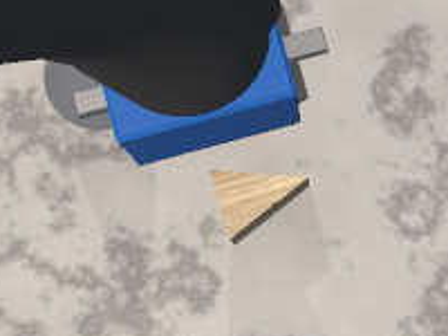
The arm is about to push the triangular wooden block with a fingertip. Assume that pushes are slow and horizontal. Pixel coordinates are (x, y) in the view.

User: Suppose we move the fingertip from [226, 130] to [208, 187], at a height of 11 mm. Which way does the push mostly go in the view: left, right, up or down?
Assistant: down

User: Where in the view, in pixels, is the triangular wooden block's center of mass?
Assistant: [251, 199]

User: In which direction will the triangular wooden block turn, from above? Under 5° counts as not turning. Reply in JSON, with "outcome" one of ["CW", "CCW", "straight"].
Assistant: {"outcome": "CCW"}
